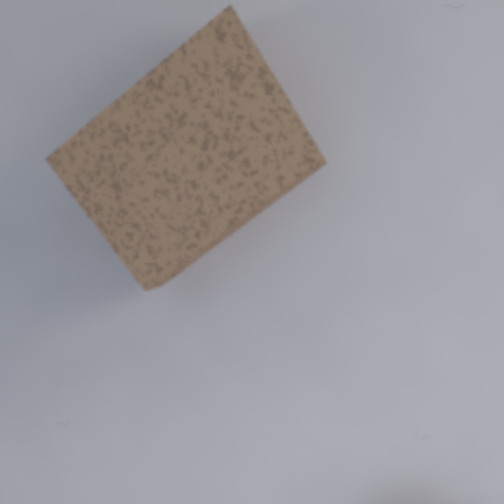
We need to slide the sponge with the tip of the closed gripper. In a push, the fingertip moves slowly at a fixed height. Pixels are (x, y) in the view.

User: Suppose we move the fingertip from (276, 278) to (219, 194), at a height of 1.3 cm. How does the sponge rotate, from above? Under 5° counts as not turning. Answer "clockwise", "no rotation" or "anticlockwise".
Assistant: no rotation
